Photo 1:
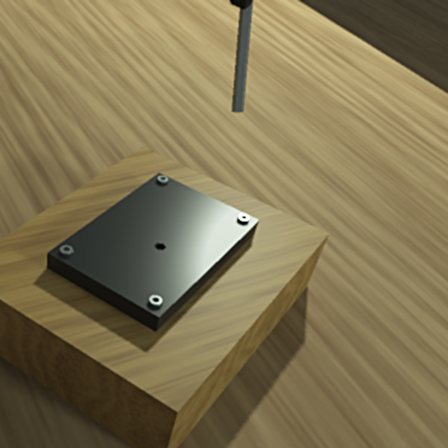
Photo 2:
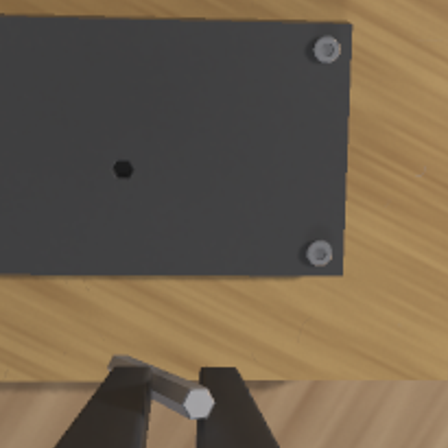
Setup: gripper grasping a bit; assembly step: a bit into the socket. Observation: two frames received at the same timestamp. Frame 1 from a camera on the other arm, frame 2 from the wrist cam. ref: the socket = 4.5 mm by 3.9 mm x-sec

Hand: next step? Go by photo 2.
Swing the bit's rear end 11° left and 15° toward the bottom of the picture, pivoting on its tip. Move the bit 1 mm left and 18 mm toward the top of the picture. Then slide it straight in.
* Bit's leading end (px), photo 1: [237, 112]
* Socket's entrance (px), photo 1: [160, 246]
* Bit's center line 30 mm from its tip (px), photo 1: [245, 17]
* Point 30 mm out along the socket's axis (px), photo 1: [172, 187]
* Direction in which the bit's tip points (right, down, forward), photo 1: [0.00, 0.91, 0.42]
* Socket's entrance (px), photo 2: [122, 169]
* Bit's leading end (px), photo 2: [119, 366]
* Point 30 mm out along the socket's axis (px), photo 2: [119, 200]
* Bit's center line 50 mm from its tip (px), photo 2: [191, 400]
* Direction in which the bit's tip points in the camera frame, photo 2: [-0.27, 0.13, 0.95]
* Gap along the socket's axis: 70 mm
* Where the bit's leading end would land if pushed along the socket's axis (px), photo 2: [126, 253]
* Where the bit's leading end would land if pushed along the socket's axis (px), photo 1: [198, 264]
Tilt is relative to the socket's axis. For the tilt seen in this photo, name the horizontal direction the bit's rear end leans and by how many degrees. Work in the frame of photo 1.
Left, 9°
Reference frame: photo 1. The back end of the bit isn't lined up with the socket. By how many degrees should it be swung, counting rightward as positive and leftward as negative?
+9°
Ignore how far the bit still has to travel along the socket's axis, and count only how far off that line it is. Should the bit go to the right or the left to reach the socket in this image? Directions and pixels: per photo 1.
The left
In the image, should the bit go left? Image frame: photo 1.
Yes
